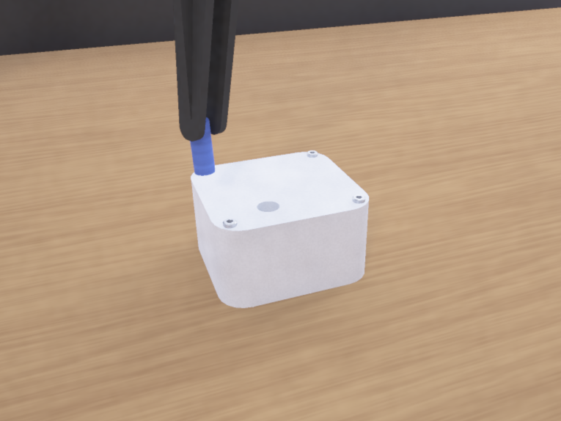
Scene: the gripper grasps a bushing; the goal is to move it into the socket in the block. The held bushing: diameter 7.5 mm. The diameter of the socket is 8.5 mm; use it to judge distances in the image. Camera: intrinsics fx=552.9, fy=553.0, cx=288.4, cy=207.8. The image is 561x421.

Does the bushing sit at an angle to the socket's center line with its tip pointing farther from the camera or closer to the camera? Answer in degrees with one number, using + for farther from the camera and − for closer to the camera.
-1.7
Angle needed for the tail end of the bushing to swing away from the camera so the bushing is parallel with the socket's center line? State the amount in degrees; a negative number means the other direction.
-1.7
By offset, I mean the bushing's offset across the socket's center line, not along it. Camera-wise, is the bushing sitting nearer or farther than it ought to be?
farther
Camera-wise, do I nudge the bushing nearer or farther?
nearer
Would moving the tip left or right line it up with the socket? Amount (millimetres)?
Right, 22 mm
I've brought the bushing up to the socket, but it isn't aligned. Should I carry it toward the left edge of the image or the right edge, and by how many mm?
The right edge, 22 mm
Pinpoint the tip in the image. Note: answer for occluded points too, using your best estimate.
(205, 171)
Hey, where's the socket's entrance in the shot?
(268, 206)
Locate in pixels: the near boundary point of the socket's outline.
(269, 212)
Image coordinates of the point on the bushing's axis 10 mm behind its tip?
(201, 145)
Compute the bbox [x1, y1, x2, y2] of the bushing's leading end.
[194, 167, 215, 175]
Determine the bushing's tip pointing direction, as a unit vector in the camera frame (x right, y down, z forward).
[0.06, 0.89, 0.45]
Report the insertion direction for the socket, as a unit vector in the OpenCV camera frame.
[0.01, 0.88, 0.48]
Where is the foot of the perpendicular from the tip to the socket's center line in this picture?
(267, 174)
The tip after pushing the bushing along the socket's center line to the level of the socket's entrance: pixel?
(207, 202)
